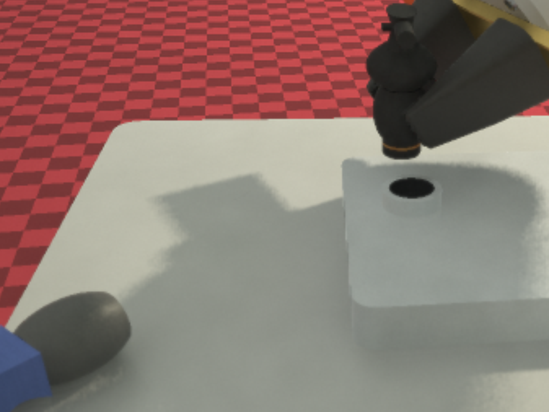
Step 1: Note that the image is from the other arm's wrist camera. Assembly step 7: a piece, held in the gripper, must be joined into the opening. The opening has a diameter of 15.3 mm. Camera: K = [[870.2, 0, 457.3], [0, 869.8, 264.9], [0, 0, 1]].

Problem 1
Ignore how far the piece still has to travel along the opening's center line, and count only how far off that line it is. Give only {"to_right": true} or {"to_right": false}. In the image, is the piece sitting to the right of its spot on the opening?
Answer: {"to_right": false}
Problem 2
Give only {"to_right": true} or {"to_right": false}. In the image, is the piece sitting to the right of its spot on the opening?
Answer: {"to_right": false}
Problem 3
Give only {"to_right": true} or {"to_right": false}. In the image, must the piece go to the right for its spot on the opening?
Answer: {"to_right": true}
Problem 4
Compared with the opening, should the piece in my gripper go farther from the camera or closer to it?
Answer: It should go closer to the camera.
